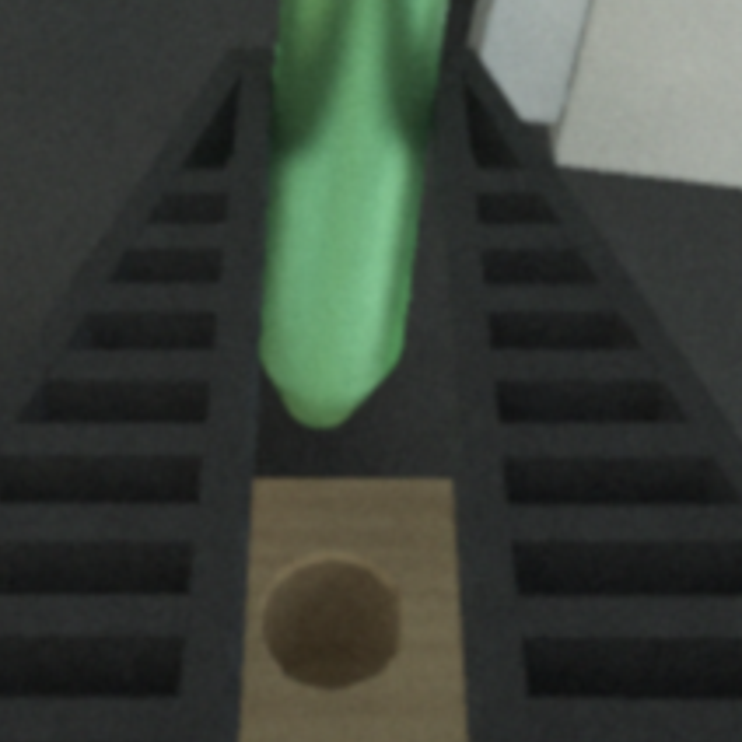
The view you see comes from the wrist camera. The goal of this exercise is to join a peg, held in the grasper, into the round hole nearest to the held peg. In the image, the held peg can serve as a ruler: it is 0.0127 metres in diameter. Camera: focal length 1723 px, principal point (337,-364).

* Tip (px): (319,400)
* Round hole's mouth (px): (331,618)
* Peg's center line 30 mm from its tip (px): (350,120)
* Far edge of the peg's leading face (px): (319,374)
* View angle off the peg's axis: 43.3°
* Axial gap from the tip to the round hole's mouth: 27.5 mm
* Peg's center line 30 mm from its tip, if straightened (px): (316,123)
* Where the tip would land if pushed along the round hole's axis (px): (322,616)
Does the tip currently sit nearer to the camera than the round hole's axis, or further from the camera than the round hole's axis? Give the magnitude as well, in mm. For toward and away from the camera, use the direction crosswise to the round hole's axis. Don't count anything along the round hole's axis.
Further, 0.2 mm
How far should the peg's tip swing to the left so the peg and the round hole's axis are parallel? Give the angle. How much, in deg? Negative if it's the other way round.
-5.3
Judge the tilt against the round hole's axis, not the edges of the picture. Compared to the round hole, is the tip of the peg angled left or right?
Left.
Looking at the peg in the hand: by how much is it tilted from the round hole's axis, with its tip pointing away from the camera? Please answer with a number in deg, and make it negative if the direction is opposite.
-0.9
